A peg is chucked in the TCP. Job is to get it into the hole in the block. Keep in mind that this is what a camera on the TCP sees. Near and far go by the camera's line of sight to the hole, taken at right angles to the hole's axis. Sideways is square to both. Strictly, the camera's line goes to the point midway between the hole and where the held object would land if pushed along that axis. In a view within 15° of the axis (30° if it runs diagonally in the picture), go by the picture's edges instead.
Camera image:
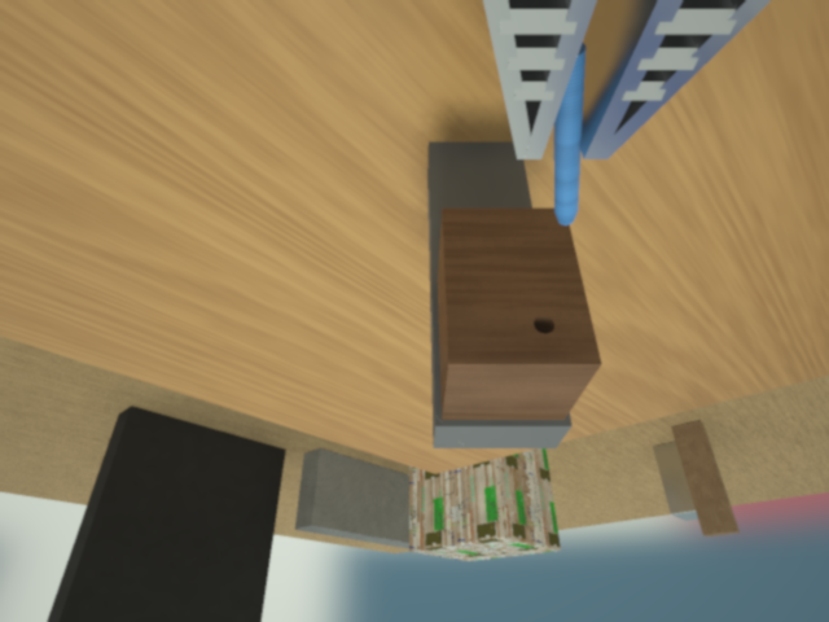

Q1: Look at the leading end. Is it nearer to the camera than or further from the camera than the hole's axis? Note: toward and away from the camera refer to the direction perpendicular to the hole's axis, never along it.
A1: further

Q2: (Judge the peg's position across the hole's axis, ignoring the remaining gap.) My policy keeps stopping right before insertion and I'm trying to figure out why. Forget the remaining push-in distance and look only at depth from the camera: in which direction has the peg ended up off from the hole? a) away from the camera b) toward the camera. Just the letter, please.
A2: a

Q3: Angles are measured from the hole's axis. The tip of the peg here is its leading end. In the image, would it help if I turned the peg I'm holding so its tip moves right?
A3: No

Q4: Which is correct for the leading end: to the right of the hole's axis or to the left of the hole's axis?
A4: left
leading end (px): (566, 219)
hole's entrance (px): (544, 324)
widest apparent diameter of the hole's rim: 21 px
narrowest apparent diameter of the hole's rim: 17 px
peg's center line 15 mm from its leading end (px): (567, 154)
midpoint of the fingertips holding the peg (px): (555, 131)
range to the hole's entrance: 11.5 cm
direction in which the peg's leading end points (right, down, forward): [0.23, 0.56, 0.80]
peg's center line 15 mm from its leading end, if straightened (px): (589, 154)
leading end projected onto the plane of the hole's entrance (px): (537, 298)
